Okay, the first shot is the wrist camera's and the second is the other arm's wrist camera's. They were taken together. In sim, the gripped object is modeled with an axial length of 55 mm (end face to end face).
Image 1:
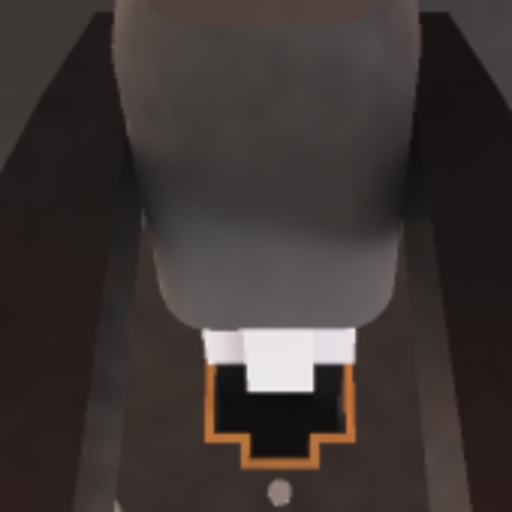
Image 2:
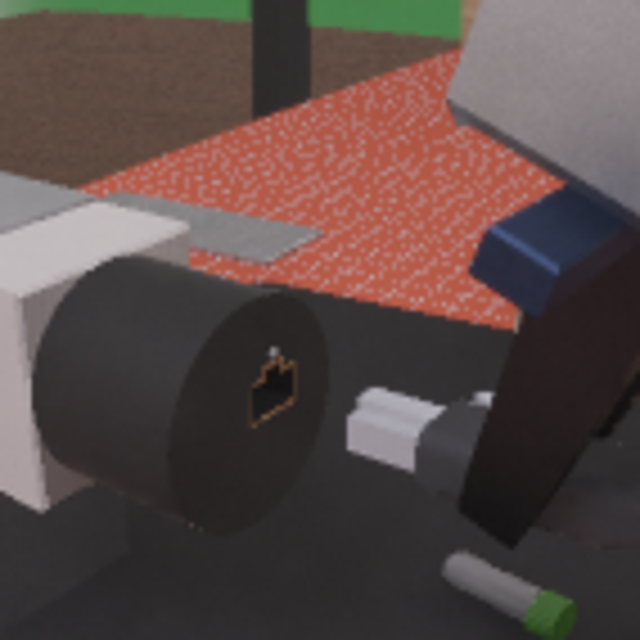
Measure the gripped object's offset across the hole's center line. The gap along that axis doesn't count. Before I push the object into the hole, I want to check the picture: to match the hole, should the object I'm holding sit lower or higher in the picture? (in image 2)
lower

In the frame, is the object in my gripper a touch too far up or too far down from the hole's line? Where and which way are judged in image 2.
up

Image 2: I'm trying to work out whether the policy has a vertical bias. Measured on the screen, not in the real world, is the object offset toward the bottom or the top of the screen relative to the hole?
Top
